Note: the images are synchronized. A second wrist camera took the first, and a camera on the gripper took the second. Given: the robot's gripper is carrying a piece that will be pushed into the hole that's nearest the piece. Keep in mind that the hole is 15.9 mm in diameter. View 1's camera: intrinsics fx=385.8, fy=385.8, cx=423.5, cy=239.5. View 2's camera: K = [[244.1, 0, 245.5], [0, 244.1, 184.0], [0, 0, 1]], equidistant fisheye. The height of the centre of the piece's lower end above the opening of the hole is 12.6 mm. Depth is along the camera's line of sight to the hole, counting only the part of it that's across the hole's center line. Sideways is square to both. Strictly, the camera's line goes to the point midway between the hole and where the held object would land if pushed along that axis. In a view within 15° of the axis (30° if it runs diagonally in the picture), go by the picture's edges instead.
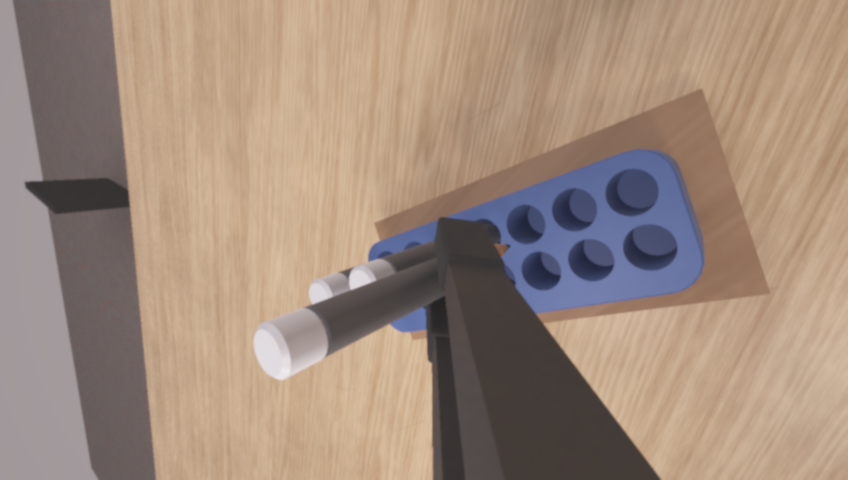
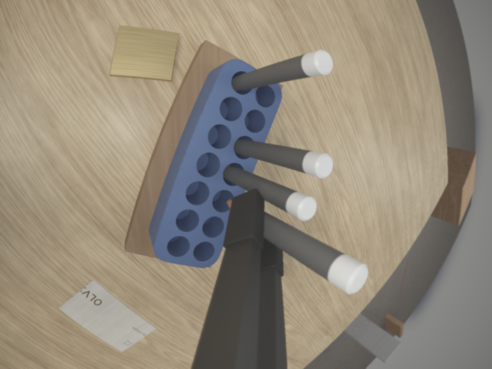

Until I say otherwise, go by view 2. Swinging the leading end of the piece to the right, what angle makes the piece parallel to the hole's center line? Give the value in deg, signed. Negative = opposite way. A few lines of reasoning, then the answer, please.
Leading end at [225, 200]
50 mm back along its center line: [271, 228]
If it were straight, that would be at [269, 231]
The difference has a component of 2.3 px to the right
At about 1.95 px/mm, that's 2.3 / 1.95 = 1.2 mm
Its back end leans asin(1.2 / 50) = 1° that way, so its leading end points to the left
So: +1

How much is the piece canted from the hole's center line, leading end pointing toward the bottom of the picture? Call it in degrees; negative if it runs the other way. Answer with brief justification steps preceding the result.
Leading end at [225, 200]
50 mm back along its center line: [271, 228]
If it were straight, that would be at [269, 231]
The difference has a component of 2.5 px toward the top of the picture
At about 2.02 px/mm, that's 2.5 / 2.02 = 1.2 mm
Its back end leans asin(1.2 / 50) = 1° that way, so its leading end points toward the bottom of the picture
So: +1

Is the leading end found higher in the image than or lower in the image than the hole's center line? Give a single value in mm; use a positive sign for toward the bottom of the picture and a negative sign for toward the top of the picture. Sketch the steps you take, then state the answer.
Leading end at [225, 200], hole at [223, 201]
Gap along the axis ≈ 12.6 mm
Pushed straight in, it lands at [218, 194]
Its miss has a component of 7.6 px toward the top of the picture
Scale that way ≈ 1.43 px/mm
Offset = 7.6 / 1.43 = 5.3 mm
So: -5.3

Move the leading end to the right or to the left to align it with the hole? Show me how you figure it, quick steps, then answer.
Leading end at [225, 200], hole at [223, 201]
Gap along the axis ≈ 12.6 mm
Pushed straight in, it lands at [218, 194]
Its miss has a component of 4.8 px to the left
Scale that way ≈ 1.41 px/mm
Offset = 4.8 / 1.41 = 3.4 mm
So: right

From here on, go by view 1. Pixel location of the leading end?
[509, 245]

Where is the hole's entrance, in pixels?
[525, 224]

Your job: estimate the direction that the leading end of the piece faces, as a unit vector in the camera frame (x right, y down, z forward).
[0.60, -0.18, 0.78]

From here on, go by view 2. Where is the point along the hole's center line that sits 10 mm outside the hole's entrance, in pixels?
[229, 205]

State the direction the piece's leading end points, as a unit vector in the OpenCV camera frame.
[-0.48, -0.20, 0.85]

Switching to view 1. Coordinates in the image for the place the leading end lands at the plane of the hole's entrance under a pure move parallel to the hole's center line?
[521, 239]

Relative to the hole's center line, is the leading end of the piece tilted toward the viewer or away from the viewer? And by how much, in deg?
toward, 2 degrees

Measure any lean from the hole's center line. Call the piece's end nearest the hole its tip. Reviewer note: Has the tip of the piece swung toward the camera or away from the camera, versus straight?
The tip has swung 2° toward the camera.
